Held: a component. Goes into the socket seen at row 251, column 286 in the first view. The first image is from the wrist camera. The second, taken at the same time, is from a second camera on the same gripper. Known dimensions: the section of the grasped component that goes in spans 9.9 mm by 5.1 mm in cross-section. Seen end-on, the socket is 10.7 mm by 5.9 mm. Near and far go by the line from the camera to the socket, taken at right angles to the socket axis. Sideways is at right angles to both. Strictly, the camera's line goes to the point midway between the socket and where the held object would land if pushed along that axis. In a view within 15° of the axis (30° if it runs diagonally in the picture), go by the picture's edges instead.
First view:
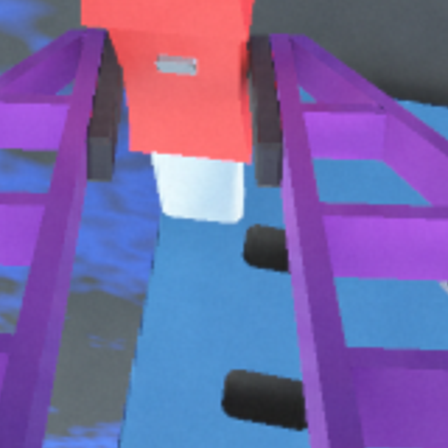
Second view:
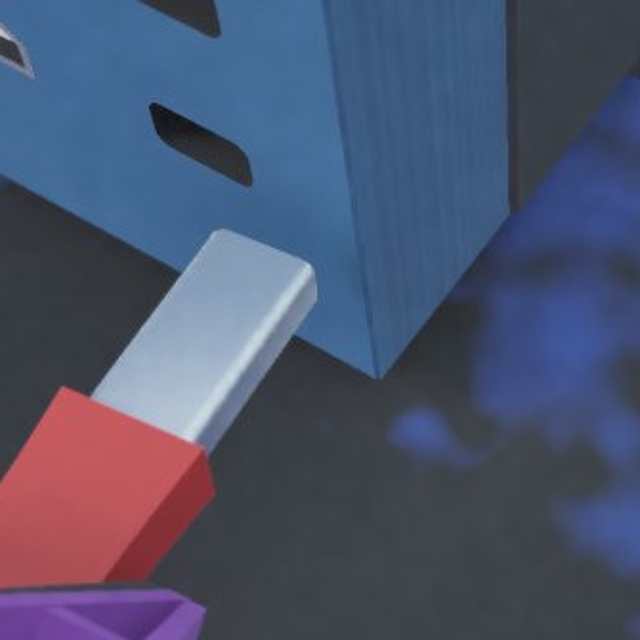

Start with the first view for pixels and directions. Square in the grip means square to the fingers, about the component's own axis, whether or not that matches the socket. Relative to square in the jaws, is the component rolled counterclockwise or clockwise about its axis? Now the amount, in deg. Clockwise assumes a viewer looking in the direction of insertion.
clockwise, 7°
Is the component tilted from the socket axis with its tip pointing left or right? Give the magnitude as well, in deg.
right, 6°
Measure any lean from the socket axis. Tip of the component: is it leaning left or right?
Right.
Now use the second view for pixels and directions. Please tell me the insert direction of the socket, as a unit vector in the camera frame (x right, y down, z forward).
[0.53, -0.75, 0.39]
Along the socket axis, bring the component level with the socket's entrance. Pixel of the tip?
(309, 213)
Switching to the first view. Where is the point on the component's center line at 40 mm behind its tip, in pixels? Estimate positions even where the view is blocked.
(182, 38)
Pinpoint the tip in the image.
(203, 201)
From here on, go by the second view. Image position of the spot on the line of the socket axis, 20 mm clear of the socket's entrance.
(55, 308)
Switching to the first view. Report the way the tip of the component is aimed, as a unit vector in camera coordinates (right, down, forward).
[0.09, 0.53, 0.84]
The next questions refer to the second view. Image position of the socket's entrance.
(201, 145)
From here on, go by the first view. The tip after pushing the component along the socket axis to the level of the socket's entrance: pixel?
(200, 222)
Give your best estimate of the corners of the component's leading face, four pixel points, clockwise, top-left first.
(168, 179), (243, 187), (239, 224), (162, 215)
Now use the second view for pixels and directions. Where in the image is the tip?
(267, 262)
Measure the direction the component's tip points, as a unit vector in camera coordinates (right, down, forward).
[0.44, -0.76, 0.48]
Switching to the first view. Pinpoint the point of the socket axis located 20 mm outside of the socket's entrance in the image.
(307, 178)
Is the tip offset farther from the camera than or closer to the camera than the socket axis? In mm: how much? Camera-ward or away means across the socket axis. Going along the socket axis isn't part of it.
farther, 1.0 mm
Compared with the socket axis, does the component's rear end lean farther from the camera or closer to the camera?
closer
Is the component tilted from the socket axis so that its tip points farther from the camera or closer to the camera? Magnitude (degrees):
farther, 5°
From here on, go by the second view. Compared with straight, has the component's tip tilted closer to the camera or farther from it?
Farther from the camera.
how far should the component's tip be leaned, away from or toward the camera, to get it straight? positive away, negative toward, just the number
-7°
